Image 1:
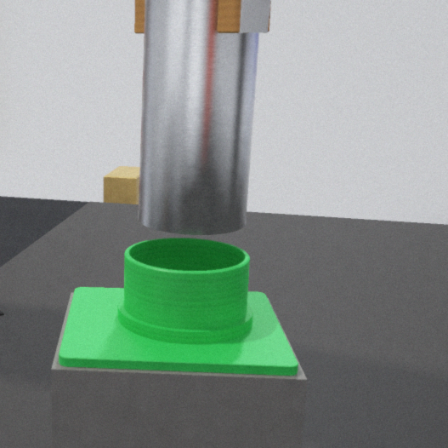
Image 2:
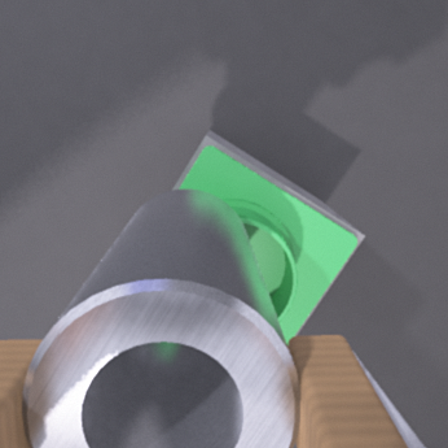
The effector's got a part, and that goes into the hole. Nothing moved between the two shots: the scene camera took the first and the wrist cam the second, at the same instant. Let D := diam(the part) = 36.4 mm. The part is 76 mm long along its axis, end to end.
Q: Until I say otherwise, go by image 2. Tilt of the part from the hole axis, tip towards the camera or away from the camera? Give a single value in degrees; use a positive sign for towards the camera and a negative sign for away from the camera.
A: 0
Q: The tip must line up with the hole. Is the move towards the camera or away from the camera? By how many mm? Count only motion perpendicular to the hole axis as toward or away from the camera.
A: 10.9 mm away
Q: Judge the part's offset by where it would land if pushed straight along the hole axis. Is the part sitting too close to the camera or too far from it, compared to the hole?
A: Too close
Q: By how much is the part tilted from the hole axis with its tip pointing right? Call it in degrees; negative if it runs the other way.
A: -1
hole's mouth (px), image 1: (186, 253)
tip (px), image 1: (191, 220)
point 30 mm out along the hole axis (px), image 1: (189, 161)
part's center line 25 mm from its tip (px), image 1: (195, 148)
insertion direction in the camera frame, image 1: [0.02, 0.97, 0.25]
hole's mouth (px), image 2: (233, 281)
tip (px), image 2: (186, 251)
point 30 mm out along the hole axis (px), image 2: (237, 323)
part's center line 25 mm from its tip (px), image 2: (182, 281)
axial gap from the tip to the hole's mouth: 6.7 mm
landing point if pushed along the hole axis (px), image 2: (187, 245)
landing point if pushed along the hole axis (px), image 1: (190, 239)
